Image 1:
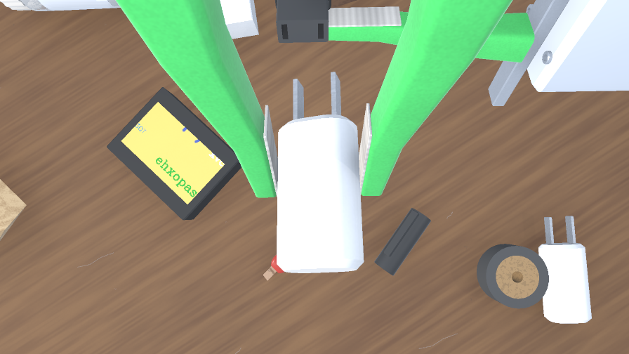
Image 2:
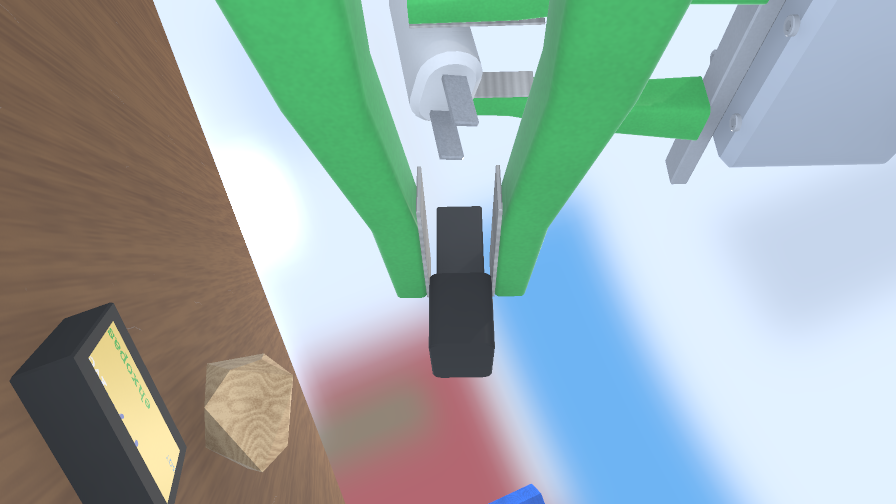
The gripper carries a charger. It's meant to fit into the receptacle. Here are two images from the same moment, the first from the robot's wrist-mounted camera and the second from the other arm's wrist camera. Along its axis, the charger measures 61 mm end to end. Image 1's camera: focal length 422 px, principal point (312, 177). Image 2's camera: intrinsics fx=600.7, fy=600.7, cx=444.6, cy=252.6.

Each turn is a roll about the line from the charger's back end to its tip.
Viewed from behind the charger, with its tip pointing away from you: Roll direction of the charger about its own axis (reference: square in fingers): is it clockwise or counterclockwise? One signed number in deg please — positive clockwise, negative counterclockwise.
-17
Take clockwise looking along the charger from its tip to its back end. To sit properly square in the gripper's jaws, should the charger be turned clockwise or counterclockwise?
counterclockwise
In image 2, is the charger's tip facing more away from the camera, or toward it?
toward
